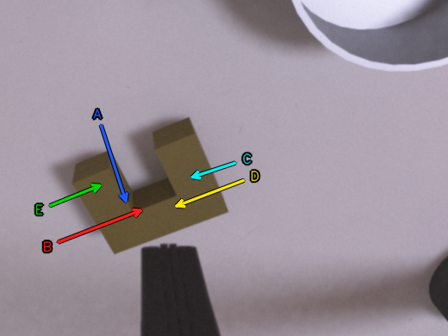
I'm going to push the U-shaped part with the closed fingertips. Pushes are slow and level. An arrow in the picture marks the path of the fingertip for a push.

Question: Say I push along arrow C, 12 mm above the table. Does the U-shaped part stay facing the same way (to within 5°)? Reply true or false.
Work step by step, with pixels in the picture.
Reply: The push goes from [234, 163] to [192, 177].
In the picture, it goes mostly left.
The center of mass is at [152, 191].
The push's line passes through the center of mass.
Pushing left, through the center of mass, slides it with almost no turn.
Answer: true
